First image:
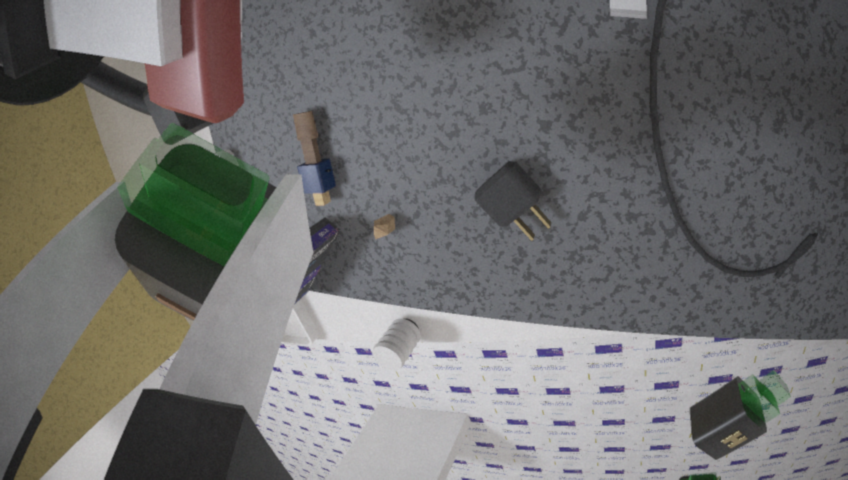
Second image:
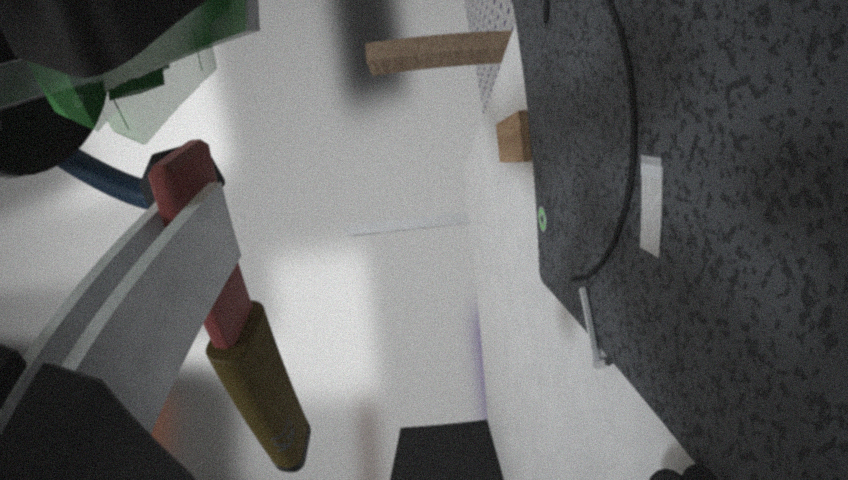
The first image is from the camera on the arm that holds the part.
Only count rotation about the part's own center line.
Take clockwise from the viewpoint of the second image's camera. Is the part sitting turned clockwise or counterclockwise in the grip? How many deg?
counterclockwise, 16 degrees

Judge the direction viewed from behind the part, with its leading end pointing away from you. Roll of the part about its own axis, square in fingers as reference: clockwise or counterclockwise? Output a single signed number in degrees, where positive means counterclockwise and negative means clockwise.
16

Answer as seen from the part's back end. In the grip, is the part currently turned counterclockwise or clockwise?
counterclockwise

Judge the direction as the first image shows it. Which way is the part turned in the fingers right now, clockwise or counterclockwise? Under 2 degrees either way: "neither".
clockwise
